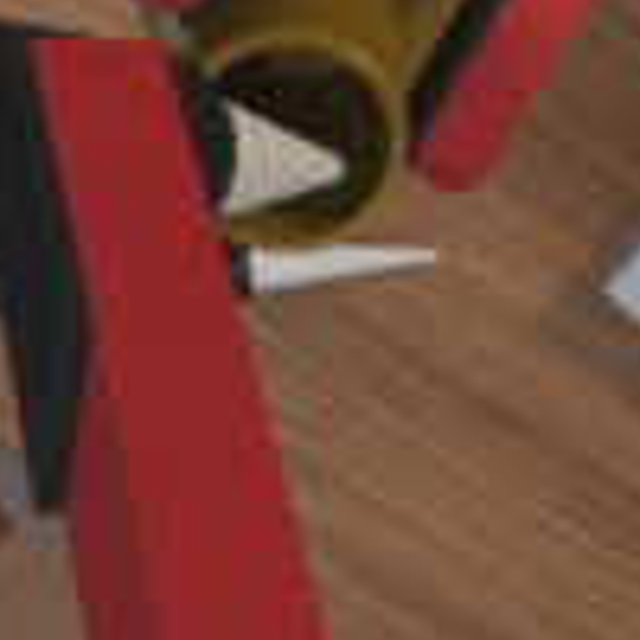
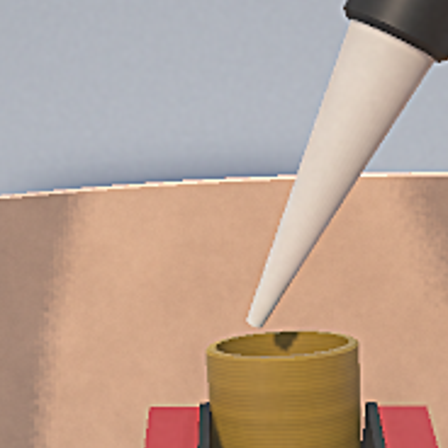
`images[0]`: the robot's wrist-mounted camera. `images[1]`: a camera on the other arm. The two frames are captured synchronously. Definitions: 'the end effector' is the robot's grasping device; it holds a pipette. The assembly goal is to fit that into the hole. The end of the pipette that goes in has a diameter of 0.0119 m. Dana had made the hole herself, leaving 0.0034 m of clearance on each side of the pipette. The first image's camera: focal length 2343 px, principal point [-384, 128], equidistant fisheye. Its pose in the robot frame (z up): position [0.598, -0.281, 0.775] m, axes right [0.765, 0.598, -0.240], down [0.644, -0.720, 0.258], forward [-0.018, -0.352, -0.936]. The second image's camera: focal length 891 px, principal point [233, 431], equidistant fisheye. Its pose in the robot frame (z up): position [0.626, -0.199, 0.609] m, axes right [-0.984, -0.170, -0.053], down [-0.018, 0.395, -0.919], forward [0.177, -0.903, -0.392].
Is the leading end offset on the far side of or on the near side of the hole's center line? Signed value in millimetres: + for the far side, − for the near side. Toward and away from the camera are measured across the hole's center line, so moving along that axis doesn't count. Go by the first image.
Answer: +1
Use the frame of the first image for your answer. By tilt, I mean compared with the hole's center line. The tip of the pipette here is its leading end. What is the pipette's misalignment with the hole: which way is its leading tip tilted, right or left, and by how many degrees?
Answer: Right, 18.7 degrees
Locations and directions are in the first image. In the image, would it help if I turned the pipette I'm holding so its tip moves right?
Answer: No
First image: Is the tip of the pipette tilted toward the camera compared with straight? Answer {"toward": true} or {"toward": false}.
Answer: {"toward": false}
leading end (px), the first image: [329, 168]
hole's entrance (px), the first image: [287, 145]
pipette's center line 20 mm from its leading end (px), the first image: [252, 162]
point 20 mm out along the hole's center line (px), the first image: [280, 237]
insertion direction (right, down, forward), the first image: [0.29, -0.37, 0.88]
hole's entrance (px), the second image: [281, 343]
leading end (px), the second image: [254, 323]
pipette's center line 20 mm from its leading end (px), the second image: [317, 194]
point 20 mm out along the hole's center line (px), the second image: [274, 200]
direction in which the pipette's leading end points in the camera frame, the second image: [-0.41, 0.82, 0.40]
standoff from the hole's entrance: 3 mm
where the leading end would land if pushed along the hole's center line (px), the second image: [255, 346]
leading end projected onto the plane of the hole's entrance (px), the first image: [330, 154]
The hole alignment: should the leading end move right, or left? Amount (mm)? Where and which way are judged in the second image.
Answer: 4 mm right
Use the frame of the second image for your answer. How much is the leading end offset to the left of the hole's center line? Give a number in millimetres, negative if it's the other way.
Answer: +4
